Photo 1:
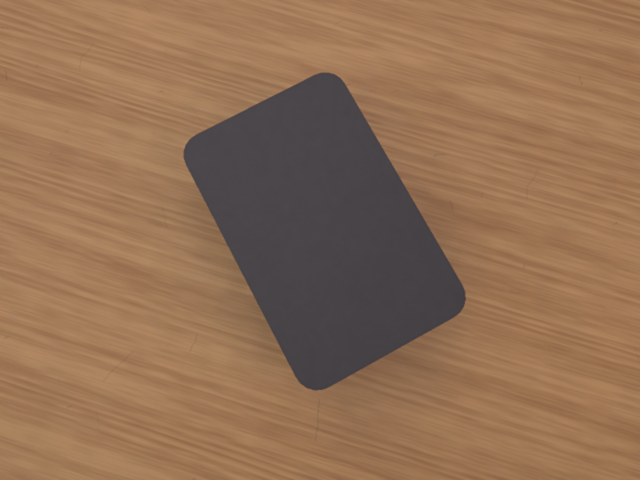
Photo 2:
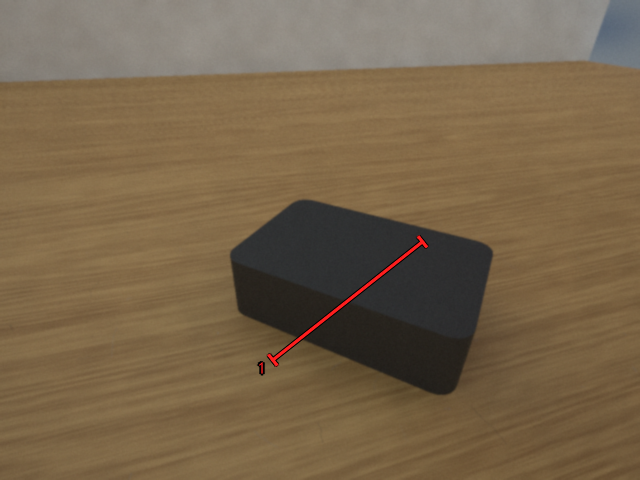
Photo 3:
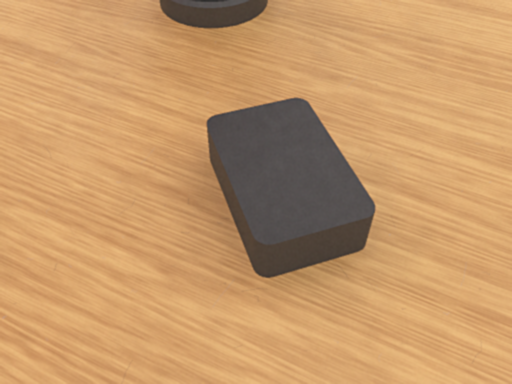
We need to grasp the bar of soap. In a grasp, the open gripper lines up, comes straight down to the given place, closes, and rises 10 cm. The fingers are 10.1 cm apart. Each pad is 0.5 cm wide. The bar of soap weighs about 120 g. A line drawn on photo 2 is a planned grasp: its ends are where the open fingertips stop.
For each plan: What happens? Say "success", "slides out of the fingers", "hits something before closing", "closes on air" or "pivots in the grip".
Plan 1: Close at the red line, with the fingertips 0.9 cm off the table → success
